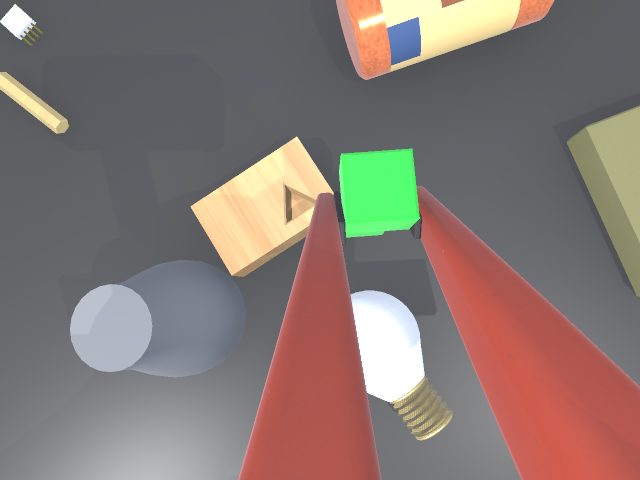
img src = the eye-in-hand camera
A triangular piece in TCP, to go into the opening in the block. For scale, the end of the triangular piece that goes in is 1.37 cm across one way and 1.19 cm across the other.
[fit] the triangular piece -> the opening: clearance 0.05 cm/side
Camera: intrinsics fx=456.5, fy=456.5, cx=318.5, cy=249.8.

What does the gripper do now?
Swing the triangular piece's rear end 6 deg to the left and 3 deg toward the bottom of the picture, pivoting on its bottom. Roll it 28 deg anticlockwise, as seen from its rear end. Shift the triangular piece 26.0 mm to the left and 11.0 mm toward the top of the picture. Then slide it straight in.
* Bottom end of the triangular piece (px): (362, 225)
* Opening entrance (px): (296, 202)
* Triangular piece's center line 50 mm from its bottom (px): (379, 187)
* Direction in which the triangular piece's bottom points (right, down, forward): [0.01, 0.15, 0.99]

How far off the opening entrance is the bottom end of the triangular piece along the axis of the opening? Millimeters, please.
Hard to tell when looking along the axis: probably 0 to 14 mm. A side view would settle it.
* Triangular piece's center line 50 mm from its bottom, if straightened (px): (359, 198)
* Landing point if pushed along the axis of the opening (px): (362, 229)
